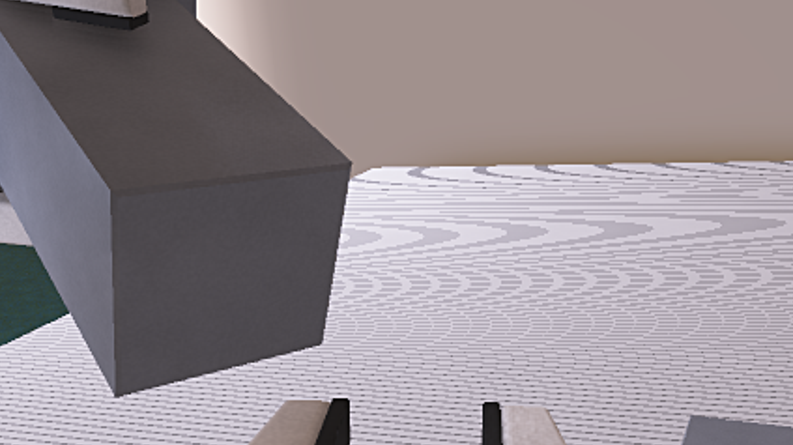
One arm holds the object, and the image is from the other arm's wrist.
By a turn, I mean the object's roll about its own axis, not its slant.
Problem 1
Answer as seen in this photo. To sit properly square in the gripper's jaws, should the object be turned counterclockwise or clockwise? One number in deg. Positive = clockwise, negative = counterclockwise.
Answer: -6
